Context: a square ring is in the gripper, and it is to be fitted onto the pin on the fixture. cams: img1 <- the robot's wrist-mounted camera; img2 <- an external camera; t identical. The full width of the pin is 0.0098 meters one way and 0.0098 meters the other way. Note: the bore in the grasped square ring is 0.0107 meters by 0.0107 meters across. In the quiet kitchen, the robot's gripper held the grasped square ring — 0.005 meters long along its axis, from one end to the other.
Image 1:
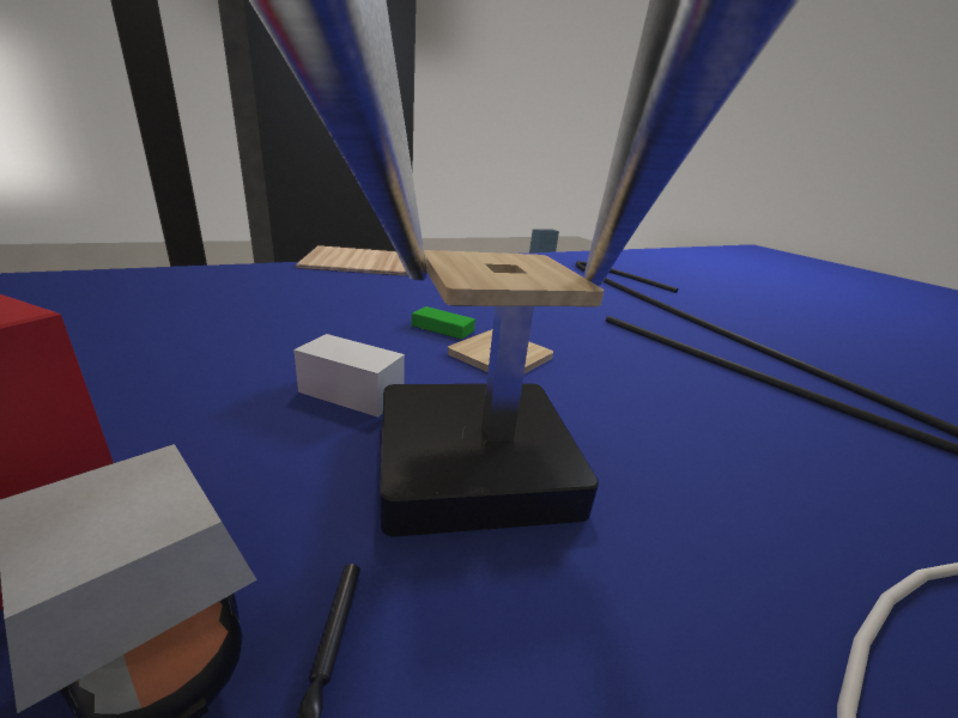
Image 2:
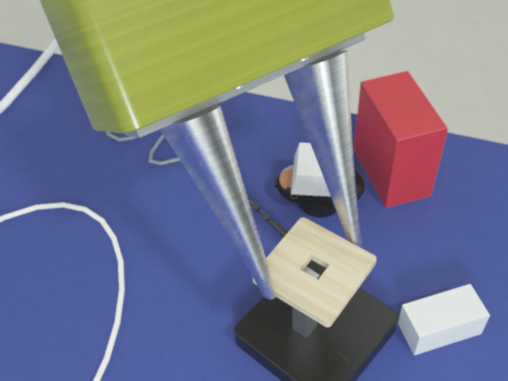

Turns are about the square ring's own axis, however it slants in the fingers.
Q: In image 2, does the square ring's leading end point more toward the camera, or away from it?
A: Away

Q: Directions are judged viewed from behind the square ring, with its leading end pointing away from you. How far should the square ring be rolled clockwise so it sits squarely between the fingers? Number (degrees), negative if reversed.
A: +18

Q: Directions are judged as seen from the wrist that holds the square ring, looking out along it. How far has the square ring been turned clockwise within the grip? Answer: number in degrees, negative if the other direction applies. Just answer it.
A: -18
